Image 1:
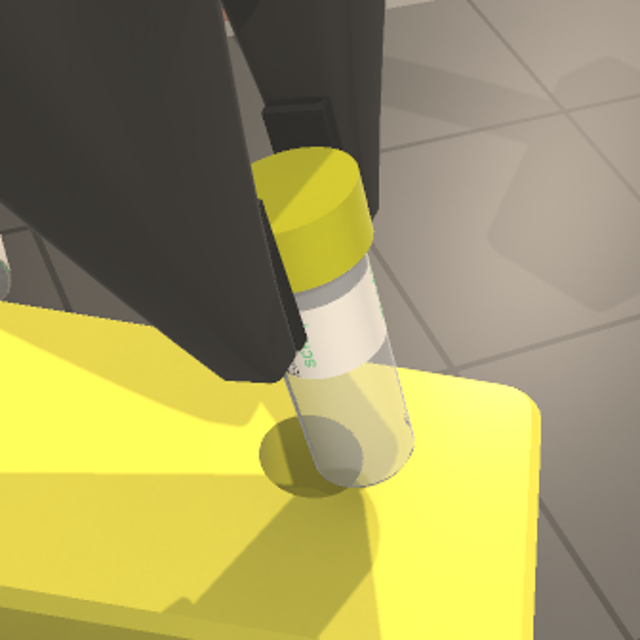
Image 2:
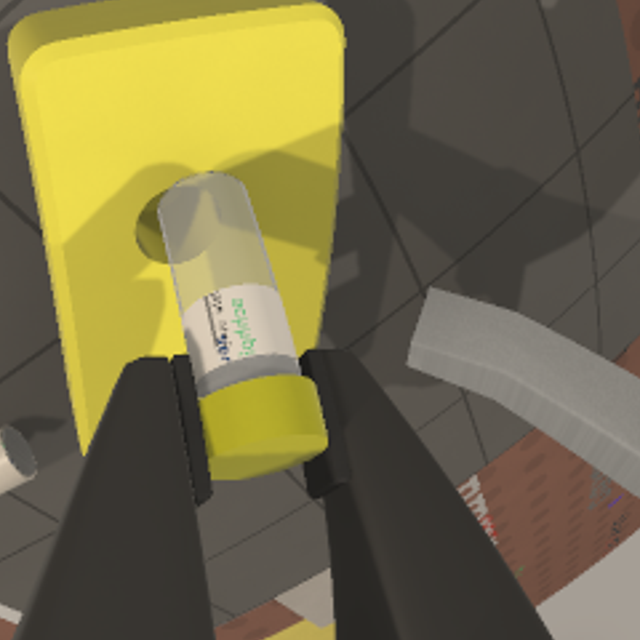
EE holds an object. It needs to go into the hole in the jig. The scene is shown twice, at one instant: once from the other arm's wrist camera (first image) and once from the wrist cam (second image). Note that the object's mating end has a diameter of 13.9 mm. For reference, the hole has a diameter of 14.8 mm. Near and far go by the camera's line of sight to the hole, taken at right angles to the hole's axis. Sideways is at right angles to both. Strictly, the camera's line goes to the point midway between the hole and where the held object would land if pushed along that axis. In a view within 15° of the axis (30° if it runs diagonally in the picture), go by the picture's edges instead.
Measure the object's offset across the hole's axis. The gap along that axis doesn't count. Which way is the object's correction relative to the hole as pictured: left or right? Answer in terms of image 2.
Left
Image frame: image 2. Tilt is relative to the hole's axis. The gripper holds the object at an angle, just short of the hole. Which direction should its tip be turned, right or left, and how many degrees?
Left, 14 degrees
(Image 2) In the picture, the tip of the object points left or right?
right
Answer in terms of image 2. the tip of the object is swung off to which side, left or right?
right
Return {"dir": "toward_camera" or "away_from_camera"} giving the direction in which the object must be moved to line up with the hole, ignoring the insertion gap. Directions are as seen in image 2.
{"dir": "away_from_camera"}
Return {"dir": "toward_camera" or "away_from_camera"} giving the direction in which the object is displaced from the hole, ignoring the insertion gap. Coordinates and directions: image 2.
{"dir": "toward_camera"}
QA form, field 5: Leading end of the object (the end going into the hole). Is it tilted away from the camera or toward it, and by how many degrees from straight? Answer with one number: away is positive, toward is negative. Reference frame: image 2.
-17°
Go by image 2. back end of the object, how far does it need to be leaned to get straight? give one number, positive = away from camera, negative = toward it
-17°
